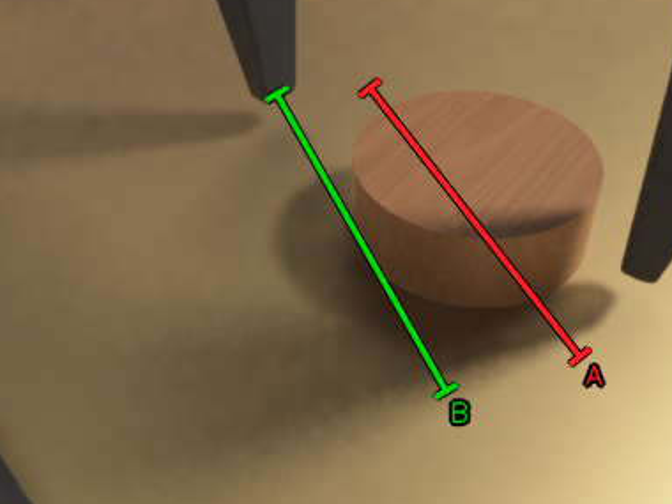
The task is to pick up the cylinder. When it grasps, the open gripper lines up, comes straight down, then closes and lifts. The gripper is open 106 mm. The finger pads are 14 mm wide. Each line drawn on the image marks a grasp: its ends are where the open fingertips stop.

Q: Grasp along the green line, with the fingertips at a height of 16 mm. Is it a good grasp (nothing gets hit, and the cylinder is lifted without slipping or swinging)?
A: No
